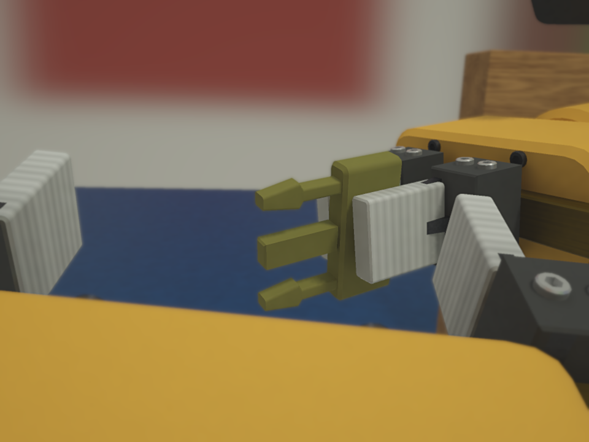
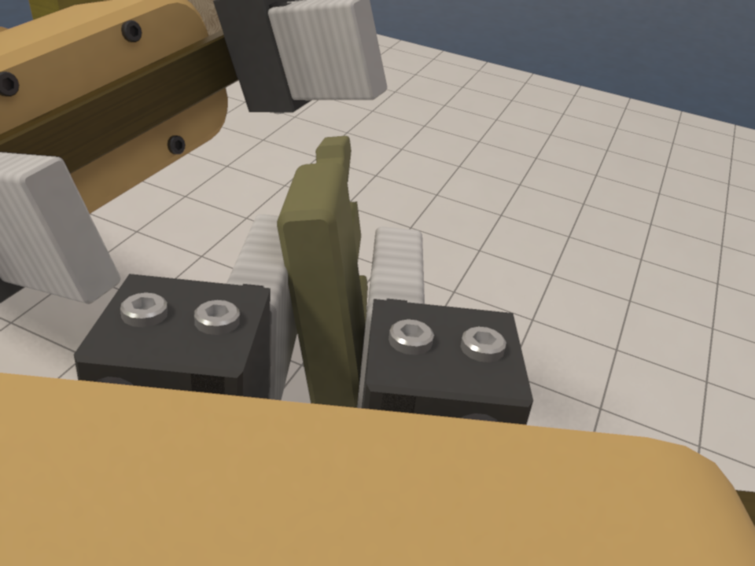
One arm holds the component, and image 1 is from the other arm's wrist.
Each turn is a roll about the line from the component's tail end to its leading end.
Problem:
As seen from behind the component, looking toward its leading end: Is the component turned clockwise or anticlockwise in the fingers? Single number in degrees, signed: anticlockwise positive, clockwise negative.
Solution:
11

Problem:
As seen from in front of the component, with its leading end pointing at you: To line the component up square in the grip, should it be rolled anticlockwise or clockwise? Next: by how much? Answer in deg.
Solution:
11° anticlockwise

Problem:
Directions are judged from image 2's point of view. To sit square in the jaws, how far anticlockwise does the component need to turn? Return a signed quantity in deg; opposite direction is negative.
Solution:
-11

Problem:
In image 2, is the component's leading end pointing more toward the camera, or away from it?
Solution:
Away

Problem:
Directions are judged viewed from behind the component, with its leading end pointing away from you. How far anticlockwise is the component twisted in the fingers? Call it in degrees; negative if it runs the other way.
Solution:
11
